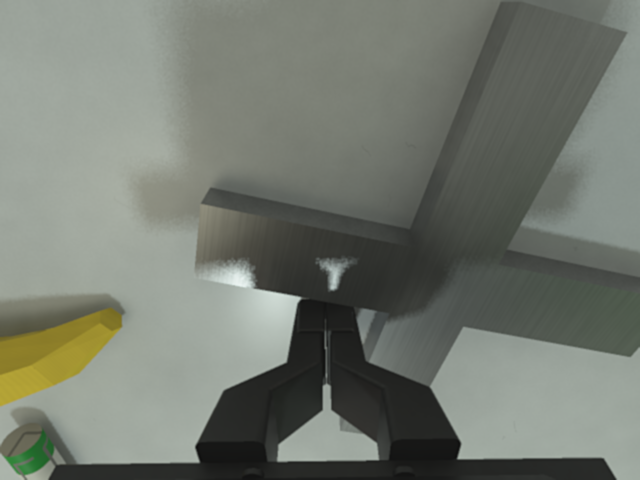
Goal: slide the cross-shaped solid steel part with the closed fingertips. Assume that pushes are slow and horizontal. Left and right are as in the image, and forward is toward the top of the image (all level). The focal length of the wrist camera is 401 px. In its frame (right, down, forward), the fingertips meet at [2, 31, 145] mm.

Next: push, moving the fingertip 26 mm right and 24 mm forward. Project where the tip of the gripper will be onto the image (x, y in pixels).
[404, 271]

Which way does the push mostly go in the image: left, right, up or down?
right

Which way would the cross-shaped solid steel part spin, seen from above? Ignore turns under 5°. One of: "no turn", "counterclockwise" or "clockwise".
clockwise
